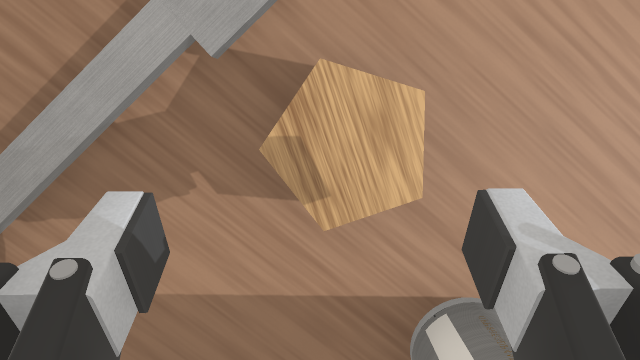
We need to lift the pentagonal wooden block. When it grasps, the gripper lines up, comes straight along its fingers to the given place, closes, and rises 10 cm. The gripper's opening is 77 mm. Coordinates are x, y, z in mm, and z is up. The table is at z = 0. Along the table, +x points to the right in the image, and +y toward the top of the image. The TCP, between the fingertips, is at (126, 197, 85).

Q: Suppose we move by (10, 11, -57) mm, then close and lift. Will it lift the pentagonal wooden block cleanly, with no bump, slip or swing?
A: Yes.

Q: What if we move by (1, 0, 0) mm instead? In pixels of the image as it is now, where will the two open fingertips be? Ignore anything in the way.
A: (164, 223) and (470, 220)

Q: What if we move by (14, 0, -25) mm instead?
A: (235, 199) and (485, 197)
